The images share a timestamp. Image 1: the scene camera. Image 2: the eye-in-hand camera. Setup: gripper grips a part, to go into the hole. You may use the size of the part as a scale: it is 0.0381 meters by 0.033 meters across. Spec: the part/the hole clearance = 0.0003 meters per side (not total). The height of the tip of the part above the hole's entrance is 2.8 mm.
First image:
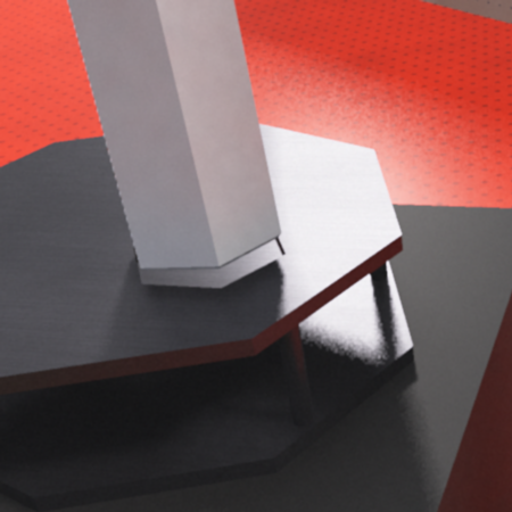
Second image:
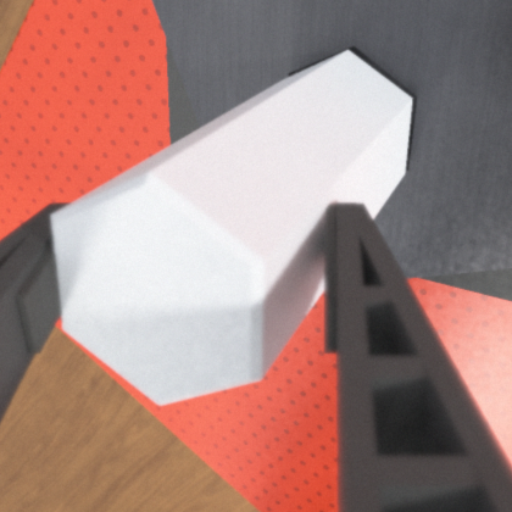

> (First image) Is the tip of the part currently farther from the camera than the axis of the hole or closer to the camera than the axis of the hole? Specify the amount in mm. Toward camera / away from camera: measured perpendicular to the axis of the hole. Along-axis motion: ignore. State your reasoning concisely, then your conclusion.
The first image: tip at [206, 240], hole at [208, 250]
The second image: tip at [344, 125], hole at [348, 121]
Let g be the gap along the axis, d the offset away from the first image's camera, and s the offset to the right in the first image
s ≈ 0.0 mm
In the first image it looks 2.5 mm out along the axis: 0.89 g + 0.45 d = 2.5
In the second image it looks 1.2 mm out along the axis: 0.46 g - 0.81 d + 0.36 s = 1.2
Solving: g = 2.8 mm, d = 0.1 mm
=> 0.1 mm farther

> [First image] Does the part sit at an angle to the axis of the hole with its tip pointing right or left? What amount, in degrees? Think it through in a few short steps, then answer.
Tip at [206, 240]
50 mm back along its center line: [156, 31]
If it were straight, that would be at [165, 34]
The difference has a component of 8.6 px left
At about 4.72 px/mm, that's 8.6 / 4.72 = 1.8 mm
Its rear end leans asin(1.8 / 50) = 2° that way, so its tip points right
=> 2° right

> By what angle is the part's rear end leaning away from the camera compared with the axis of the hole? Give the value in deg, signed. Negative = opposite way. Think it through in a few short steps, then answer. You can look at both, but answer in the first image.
Tip at [206, 240]
50 mm back along its center line: [156, 31]
If it were straight, that would be at [165, 34]
The difference has a component of 4.1 px farther from the camera
At about 1.39 px/mm, that's 4.1 / 1.39 = 2.9 mm
Its rear end leans asin(2.9 / 50) = 3° that way, so its tip points closer to the camera
=> 3

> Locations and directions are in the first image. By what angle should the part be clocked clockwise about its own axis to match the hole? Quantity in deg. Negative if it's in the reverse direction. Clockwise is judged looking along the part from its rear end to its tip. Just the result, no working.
2
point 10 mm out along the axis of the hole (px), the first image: [201, 212]
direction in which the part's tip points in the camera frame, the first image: [0.12, 0.87, 0.49]
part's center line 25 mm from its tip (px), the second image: [310, 156]
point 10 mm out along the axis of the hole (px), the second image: [334, 135]
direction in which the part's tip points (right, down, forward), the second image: [0.32, -0.35, 0.88]
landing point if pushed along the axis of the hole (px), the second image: [348, 121]
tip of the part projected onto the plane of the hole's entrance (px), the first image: [208, 250]

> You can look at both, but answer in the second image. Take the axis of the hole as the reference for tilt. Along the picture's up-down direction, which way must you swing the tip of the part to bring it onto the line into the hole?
Upward

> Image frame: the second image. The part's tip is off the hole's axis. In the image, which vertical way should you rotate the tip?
Up
